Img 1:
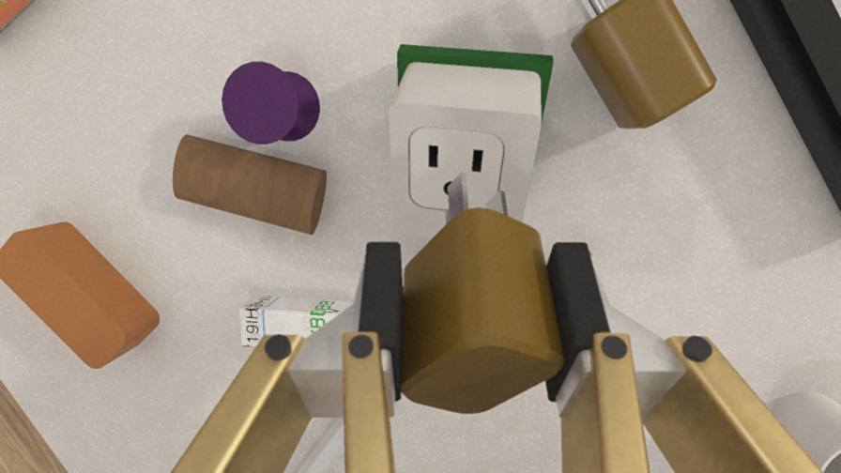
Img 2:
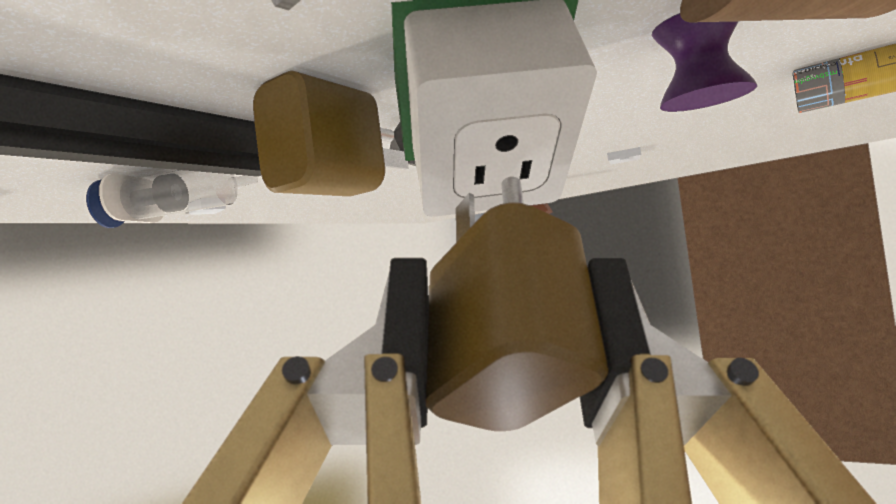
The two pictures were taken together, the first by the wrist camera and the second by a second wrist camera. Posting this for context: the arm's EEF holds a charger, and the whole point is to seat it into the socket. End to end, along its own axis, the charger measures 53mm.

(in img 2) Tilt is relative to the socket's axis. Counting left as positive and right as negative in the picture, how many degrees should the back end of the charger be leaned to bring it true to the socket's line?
-7°

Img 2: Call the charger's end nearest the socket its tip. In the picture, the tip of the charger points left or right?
right

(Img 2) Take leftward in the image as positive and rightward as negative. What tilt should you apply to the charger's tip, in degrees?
7°

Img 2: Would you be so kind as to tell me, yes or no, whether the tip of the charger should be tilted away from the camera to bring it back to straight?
No

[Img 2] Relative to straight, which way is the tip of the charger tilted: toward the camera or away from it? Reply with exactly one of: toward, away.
away

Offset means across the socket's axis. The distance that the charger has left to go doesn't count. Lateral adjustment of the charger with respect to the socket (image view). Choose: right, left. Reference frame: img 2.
Right

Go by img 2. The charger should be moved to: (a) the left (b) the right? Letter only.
b

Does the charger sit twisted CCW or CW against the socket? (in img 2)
It sits twisted 31° CW.

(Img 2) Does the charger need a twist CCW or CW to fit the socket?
It needs a 31° twist CCW.

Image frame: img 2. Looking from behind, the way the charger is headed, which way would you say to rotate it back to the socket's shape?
Counterclockwise.
